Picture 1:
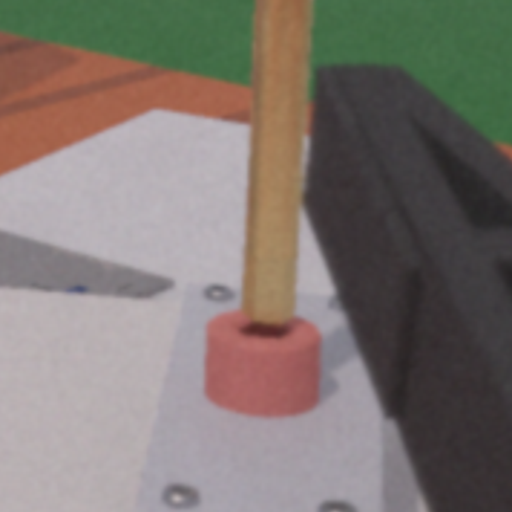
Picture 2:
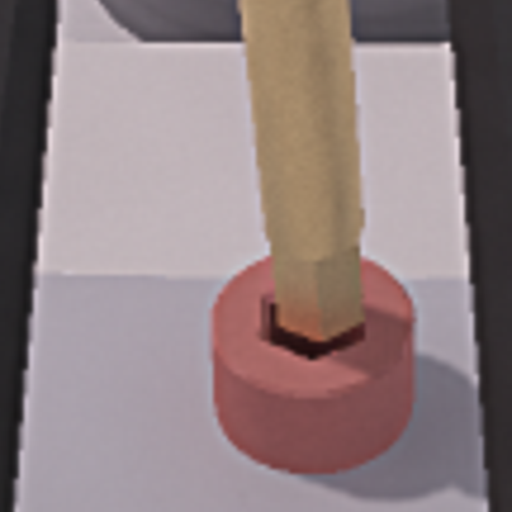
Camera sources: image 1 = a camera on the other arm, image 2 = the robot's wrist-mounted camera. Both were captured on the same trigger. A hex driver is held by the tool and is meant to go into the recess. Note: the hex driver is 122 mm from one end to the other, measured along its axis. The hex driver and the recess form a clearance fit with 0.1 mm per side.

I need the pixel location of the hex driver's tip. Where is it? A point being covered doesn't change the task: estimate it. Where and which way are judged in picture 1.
[267, 316]

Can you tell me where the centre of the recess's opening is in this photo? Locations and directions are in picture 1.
[263, 327]

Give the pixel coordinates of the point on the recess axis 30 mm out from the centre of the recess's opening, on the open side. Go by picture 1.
[270, 120]

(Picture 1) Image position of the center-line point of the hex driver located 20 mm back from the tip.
[274, 181]

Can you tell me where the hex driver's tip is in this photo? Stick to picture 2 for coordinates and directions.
[321, 309]

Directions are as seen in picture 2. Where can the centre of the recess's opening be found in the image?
[312, 317]

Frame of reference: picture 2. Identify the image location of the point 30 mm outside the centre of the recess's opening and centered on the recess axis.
[307, 35]

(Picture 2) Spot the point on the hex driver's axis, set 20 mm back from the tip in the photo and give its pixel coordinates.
[305, 129]

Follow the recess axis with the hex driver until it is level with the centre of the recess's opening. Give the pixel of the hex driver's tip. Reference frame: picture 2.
[321, 322]

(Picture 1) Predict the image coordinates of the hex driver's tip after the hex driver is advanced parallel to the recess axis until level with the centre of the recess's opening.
[267, 326]

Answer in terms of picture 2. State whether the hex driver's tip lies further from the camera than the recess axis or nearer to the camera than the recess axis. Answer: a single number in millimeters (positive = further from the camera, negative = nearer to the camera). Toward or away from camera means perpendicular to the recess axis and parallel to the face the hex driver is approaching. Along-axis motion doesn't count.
-1

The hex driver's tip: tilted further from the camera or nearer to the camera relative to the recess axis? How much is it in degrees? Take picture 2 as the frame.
1 deg further

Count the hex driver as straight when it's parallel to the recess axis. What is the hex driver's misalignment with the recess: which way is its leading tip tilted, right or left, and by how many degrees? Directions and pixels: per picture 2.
Right, 3 degrees
